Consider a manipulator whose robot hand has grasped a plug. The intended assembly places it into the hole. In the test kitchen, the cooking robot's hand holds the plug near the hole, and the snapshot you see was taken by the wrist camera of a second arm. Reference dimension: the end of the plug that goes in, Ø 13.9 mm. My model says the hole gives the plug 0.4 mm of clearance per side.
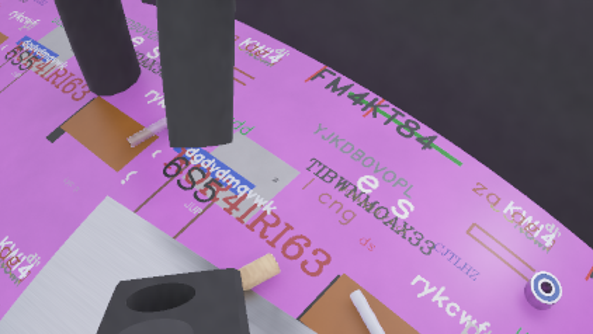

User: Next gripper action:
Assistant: Move the plug 11.6 mm to the left. Then push it straight in.
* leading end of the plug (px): [201, 143]
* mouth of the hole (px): [160, 296]
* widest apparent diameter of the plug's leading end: 63 px
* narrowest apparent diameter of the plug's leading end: 8 px
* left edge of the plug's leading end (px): [169, 146]
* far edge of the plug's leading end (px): [199, 139]
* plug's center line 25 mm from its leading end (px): [195, 14]
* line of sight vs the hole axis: 68 degrees
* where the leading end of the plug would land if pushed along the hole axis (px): [215, 287]
